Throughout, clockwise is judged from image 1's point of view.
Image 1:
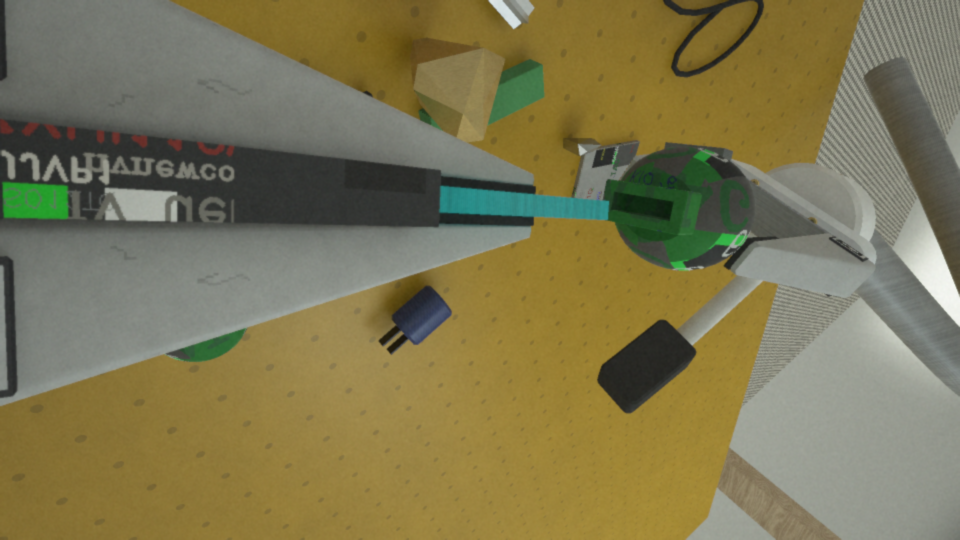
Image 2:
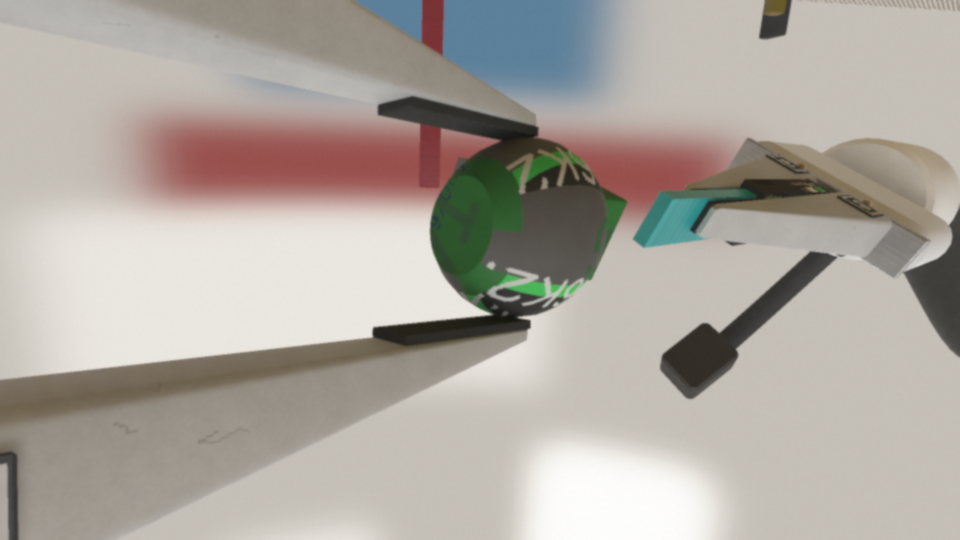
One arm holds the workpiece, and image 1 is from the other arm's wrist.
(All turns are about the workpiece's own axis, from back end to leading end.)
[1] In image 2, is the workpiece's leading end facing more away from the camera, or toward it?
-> away
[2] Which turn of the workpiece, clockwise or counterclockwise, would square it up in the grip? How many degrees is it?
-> clockwise, 26 degrees
